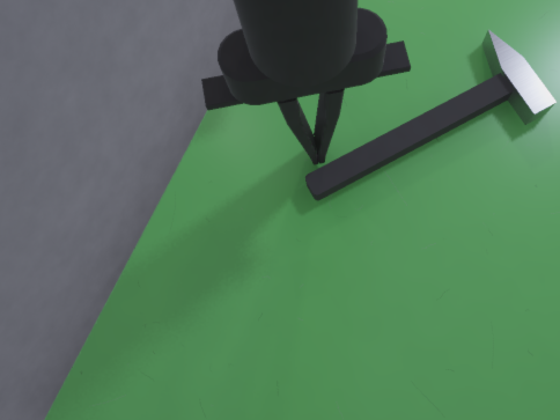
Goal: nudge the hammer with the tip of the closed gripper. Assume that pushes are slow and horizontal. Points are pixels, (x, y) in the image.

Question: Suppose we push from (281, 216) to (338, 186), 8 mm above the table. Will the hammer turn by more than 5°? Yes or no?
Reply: No
